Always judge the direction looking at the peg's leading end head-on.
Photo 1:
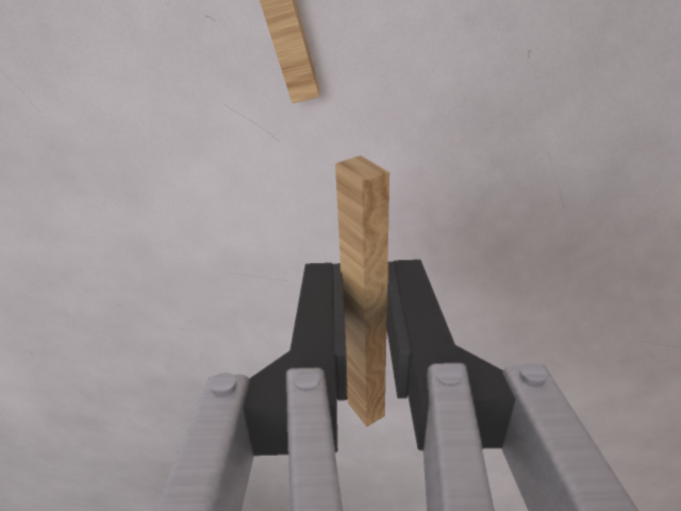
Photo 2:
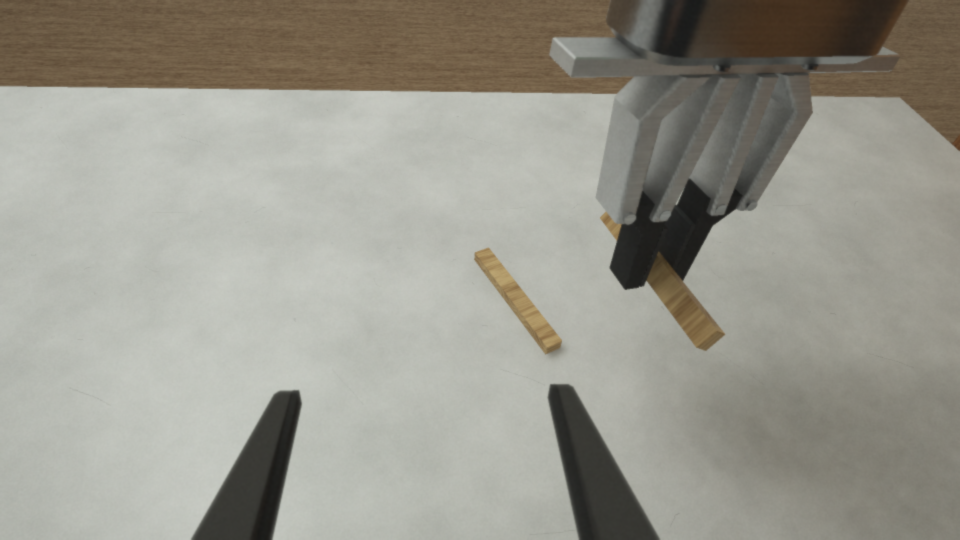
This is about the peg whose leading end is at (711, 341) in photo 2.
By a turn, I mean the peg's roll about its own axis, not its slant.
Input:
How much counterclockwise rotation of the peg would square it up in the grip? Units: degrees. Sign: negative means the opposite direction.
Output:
31
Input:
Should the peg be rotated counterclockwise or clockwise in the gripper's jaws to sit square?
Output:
Counterclockwise
